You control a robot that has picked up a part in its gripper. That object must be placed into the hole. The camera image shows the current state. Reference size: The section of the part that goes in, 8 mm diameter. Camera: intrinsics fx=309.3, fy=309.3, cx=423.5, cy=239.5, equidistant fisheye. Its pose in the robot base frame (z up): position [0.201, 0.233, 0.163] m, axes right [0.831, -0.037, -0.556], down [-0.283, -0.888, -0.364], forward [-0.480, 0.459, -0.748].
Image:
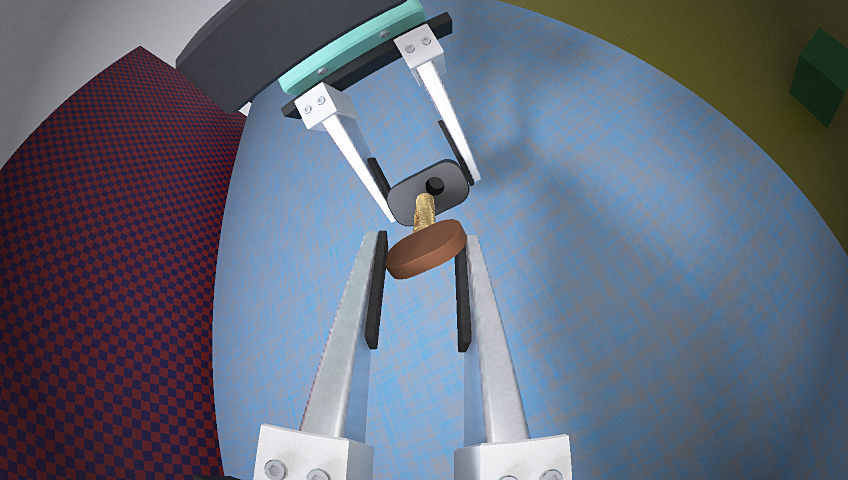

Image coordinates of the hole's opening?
(434, 186)
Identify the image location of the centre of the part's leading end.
(425, 201)
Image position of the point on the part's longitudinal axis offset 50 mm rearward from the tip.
(424, 260)
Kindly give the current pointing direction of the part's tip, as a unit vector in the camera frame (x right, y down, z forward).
[0.01, -0.46, 0.89]
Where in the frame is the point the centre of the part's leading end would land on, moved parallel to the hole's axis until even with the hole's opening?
(425, 200)
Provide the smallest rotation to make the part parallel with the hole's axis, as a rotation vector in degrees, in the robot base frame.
[-11, -2, 3]
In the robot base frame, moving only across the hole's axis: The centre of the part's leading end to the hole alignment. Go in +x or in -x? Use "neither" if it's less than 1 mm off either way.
+x
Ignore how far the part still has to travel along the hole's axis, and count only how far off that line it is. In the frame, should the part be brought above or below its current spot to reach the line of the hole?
Above
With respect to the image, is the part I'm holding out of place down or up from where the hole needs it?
down
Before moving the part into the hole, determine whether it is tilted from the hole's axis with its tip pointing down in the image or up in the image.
up
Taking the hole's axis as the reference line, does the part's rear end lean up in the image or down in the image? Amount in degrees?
down, 10 degrees
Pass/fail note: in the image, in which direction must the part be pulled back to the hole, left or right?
Right
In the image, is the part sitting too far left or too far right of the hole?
Left
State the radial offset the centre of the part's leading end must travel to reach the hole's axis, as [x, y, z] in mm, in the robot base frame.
[6.0, 4.1, 1.5]
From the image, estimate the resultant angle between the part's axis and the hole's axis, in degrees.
11 degrees
